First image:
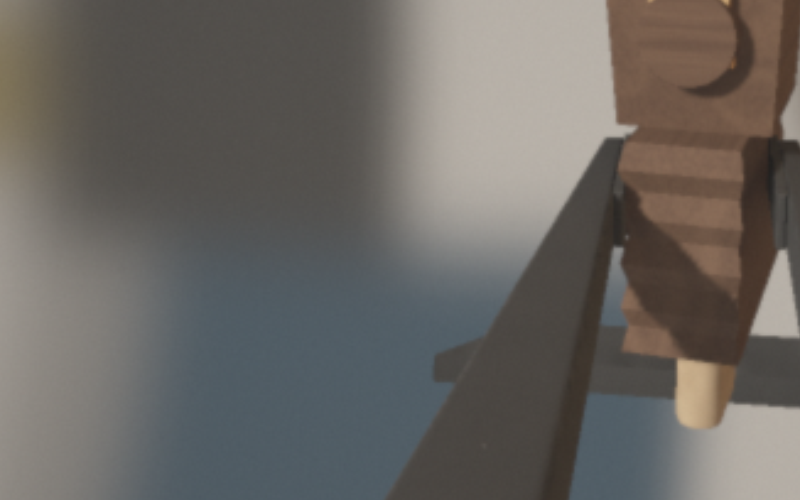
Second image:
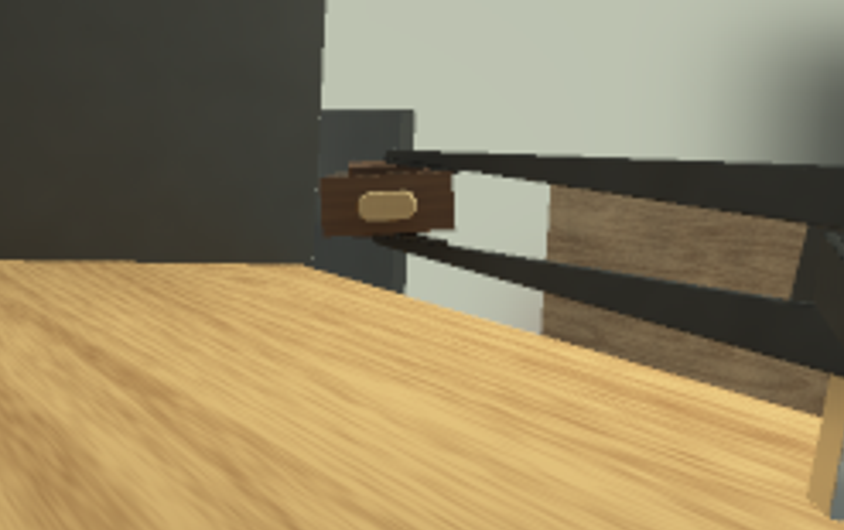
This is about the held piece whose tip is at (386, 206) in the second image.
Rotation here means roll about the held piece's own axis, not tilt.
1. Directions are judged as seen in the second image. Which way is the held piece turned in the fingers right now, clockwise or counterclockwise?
counterclockwise
